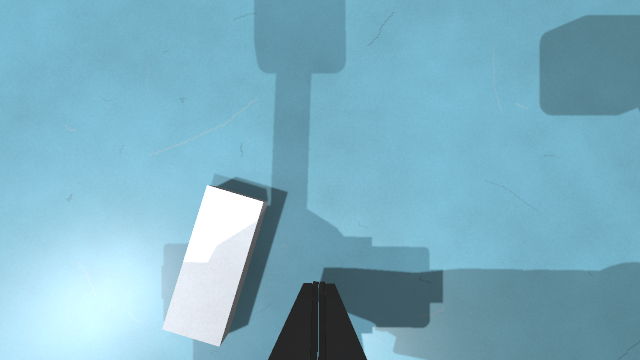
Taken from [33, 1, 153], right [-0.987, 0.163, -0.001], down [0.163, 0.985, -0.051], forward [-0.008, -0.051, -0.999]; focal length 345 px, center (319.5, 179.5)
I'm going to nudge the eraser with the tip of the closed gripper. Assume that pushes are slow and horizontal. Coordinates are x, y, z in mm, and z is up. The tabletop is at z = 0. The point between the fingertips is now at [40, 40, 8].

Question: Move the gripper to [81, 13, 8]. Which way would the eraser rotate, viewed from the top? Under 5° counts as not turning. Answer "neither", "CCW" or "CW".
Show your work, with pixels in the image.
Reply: The push goes from [318, 294] to [212, 244].
In the image, it goes mostly left.
The center of mass is at [218, 261].
The push's line passes above the center of mass.
Pushing left, above the center of mass, turns it counterclockwise.
Answer: CCW
